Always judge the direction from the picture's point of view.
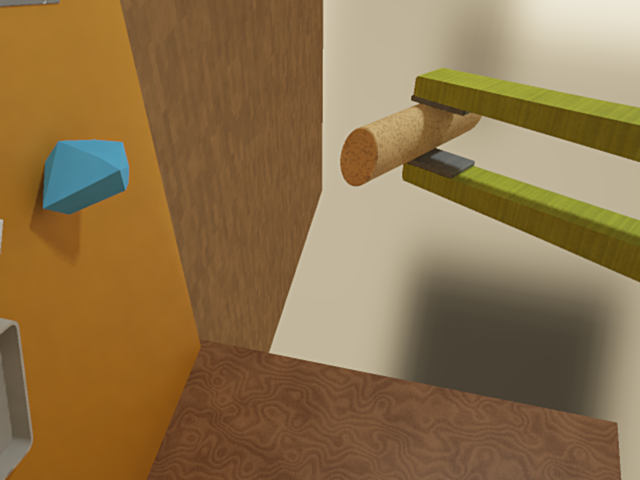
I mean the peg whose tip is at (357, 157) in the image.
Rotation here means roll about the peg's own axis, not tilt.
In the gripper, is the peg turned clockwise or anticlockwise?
Clockwise

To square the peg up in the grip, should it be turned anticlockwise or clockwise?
Anticlockwise
